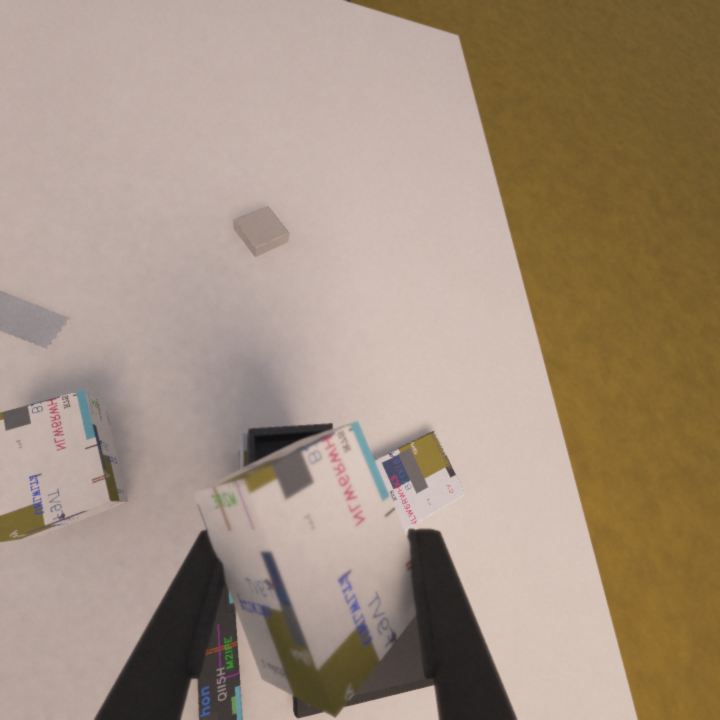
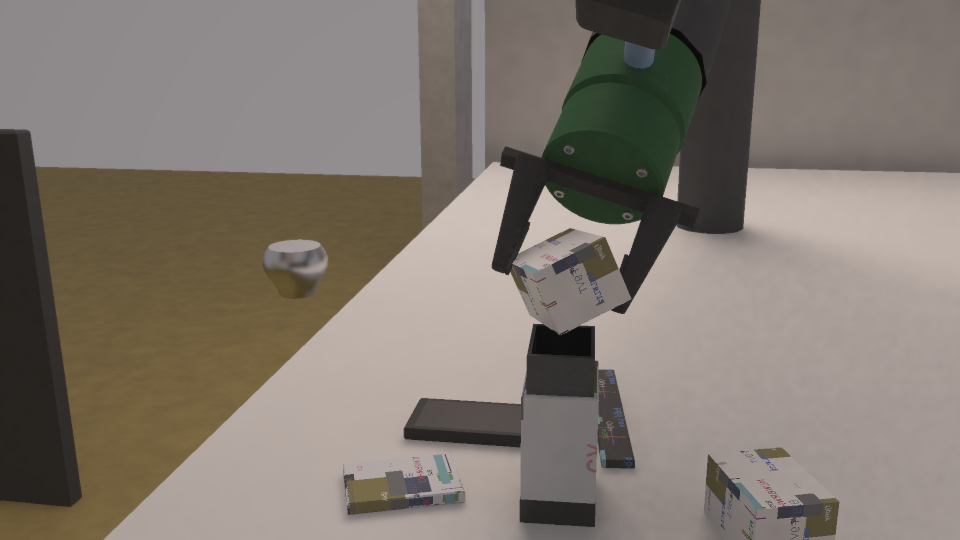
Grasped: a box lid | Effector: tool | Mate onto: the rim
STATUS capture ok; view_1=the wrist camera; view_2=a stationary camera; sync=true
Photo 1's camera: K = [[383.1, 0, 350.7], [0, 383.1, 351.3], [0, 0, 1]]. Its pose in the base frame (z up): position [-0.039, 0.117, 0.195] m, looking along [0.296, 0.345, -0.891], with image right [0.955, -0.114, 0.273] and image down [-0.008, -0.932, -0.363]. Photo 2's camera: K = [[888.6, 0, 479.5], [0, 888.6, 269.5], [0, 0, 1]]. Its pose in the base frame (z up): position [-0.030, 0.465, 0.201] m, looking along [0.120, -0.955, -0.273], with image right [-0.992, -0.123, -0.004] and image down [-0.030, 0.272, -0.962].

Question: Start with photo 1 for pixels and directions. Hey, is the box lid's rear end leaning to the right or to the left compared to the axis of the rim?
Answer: right
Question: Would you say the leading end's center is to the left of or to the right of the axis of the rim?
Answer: left
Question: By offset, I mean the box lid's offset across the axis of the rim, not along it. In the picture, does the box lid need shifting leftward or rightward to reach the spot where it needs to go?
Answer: It needs shifting rightward.
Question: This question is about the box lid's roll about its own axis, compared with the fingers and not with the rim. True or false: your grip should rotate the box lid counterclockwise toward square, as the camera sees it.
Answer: False
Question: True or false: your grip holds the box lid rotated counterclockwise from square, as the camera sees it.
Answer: True
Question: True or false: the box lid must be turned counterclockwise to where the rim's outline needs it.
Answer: False
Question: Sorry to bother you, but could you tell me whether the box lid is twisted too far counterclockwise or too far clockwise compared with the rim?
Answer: Counterclockwise
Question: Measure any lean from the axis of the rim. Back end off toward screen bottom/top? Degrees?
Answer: Toward screen top, 3°
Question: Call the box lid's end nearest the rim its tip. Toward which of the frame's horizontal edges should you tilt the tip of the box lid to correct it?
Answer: Toward the top edge
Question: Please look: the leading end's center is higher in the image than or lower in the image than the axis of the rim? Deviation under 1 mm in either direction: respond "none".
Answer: lower
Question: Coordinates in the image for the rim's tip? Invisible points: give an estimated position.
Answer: [295, 489]
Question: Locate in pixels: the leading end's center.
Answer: [282, 543]
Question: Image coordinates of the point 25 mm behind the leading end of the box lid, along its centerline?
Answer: [341, 543]
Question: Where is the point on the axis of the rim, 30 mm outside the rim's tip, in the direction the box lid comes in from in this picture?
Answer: [314, 483]
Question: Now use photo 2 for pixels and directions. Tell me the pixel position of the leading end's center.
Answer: [578, 307]
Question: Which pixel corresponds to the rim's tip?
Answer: [562, 340]
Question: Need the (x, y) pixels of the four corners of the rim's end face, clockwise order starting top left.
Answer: [533, 323], [595, 326], [595, 358], [526, 355]
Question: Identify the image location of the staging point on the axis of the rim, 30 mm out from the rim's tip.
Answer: [564, 269]
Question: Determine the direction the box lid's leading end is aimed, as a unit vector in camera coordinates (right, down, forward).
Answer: [0.41, 0.89, 0.21]
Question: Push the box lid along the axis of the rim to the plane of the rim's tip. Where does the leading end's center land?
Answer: [577, 329]
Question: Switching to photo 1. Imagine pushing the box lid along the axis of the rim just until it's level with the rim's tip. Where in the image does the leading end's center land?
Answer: [278, 540]
